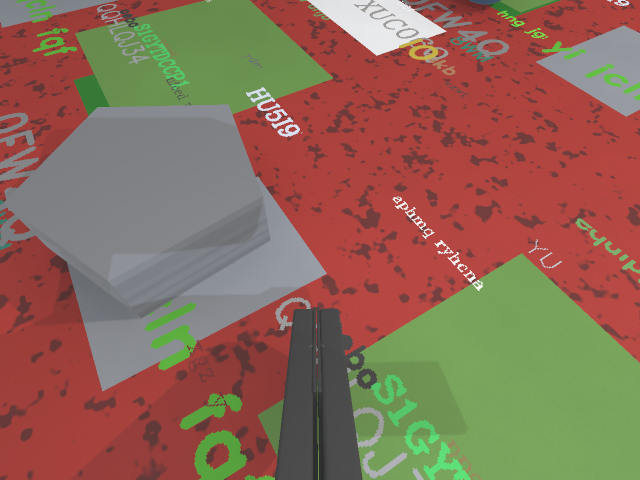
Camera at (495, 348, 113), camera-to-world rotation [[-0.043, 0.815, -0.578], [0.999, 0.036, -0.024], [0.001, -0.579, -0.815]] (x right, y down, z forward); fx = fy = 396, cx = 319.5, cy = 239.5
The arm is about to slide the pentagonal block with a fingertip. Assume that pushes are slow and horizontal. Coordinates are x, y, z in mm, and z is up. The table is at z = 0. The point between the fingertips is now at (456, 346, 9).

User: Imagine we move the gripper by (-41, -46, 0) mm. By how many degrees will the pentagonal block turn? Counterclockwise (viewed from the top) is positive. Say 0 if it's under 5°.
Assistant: 0
